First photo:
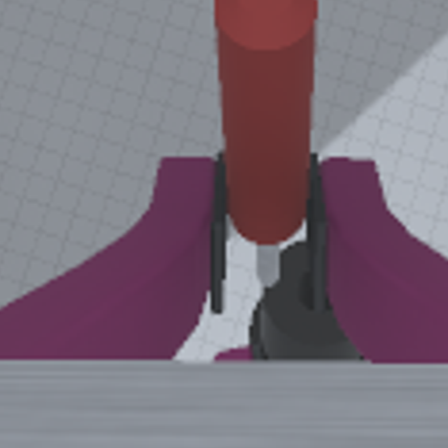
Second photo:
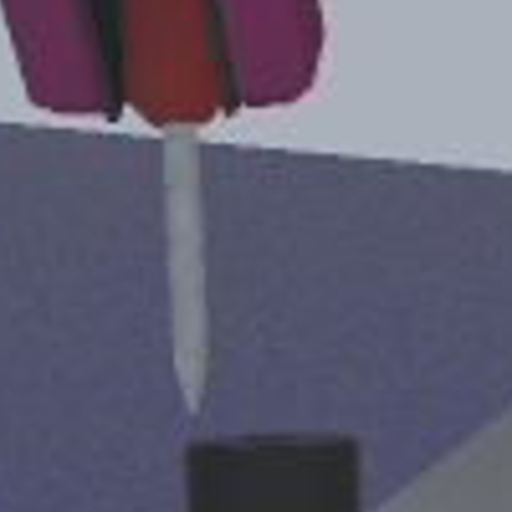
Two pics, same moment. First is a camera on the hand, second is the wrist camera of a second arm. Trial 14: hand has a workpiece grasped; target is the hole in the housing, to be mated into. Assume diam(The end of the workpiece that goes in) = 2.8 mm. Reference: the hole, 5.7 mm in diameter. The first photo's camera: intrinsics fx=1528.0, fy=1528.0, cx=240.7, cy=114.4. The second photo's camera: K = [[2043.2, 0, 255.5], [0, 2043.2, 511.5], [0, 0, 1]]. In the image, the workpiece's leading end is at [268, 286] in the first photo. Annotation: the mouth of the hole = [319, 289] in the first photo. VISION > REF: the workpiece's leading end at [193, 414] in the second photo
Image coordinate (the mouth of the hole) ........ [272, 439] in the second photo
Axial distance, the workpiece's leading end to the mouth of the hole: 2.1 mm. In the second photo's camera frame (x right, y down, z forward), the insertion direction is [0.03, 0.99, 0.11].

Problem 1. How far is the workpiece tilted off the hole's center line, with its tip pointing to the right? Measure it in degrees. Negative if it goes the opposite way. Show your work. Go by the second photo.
Tip at [193, 414]
30 mm back along its center line: [175, 40]
If it were straight, that would be at [181, 39]
The difference has a component of 6.3 px to the left
At about 12.53 px/mm, that's 6.3 / 12.53 = 0.5 mm
Its rear end leans asin(0.5 / 30) = 1° that way, so its tip points to the right
Final answer: 1
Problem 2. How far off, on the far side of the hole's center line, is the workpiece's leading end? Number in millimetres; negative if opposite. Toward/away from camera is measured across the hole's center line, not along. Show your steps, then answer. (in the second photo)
The second photo: tip at [193, 414], hole at [272, 439]
The first photo: tip at [268, 286], hole at [319, 289]
Let g be the gap along the axis, d the offset away from the second photo's camera, and s the offset to the right in the second photo
s ≈ -6.3 mm
In the second photo it looks 2.2 mm out along the axis: 1.0 g + 0.08 d = 2.2
In the first photo it looks -0.5 mm out along the axis: 0.33 g + 0.88 d + 0.35 s = -0.5
Solving: g = 2.1 mm, d = 1.1 mm
Final answer: 1.1
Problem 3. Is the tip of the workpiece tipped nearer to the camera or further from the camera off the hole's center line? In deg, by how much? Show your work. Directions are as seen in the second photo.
If it were straight, the workpiece would be seen about 86° from end-on
It's seen about 87° from end-on
Its rear end leans 87 - 86 = 1° further from the camera, so its tip points nearer to the camera
Final answer: Nearer, 1°
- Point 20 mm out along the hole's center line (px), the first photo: [327, 231]
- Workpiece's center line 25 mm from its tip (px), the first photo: [267, 209]
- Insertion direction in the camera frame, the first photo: [0.00, 0.43, 0.90]
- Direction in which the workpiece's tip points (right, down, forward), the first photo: [0.02, 0.44, 0.90]
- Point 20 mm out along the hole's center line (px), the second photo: [265, 189]
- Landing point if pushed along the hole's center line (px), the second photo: [194, 440]
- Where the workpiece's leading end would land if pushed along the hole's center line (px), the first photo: [268, 291]
